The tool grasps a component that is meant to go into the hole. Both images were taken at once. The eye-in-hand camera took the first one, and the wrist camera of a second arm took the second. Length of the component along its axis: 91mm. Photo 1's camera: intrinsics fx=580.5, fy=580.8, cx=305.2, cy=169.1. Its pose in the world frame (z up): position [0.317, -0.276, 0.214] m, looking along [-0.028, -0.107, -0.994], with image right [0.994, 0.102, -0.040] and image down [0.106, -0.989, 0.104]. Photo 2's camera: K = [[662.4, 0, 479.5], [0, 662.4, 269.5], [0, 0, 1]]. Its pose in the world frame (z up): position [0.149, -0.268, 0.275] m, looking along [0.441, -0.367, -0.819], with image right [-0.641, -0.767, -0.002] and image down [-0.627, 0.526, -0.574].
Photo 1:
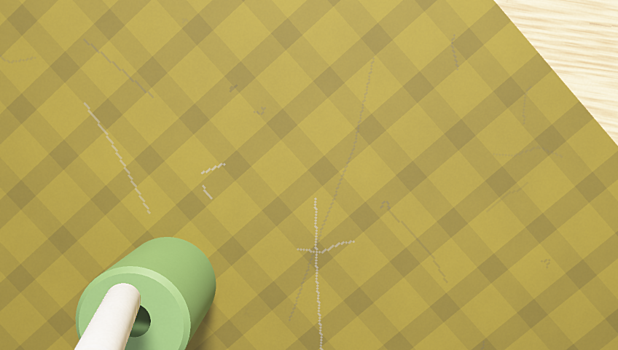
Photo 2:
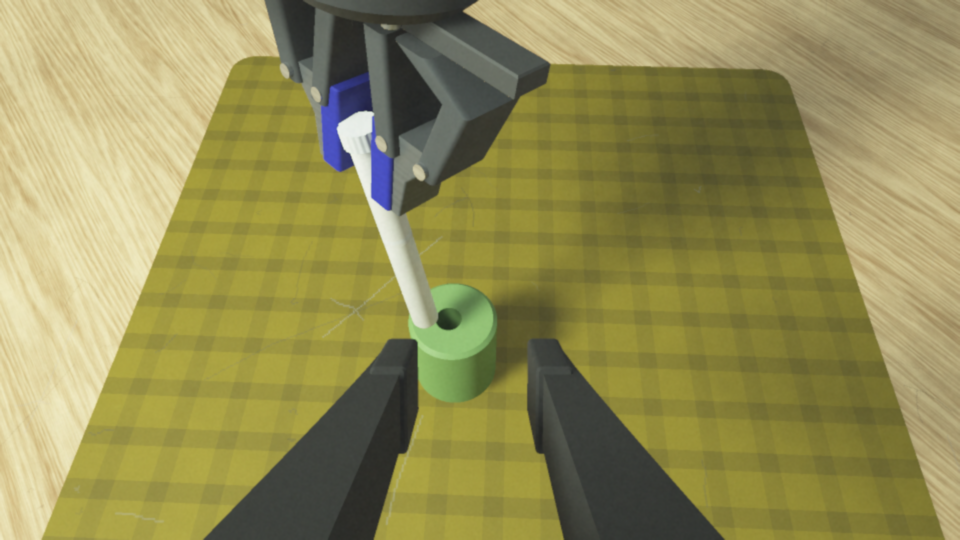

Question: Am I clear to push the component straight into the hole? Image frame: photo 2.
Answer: No. Swing the component's back end 8° right and 9° towards the camera, pivoting on its tip. Move the component 8.9 mm right and 5.6 mm away from the camera. Then guide it straight in.
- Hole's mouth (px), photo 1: (133,320)
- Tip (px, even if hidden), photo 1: (123,299)
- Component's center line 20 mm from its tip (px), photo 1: (112,323)
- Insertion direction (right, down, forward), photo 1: [0.04, -0.10, 0.99]
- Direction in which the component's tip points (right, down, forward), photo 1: [-0.16, -0.09, 0.98]
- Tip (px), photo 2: (426,319)
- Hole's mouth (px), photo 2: (448,319)
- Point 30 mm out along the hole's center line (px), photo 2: (445,277)
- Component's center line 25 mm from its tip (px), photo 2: (411,276)
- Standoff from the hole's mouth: 11.1 mm
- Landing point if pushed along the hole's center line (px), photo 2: (427,333)
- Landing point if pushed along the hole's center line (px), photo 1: (136,287)
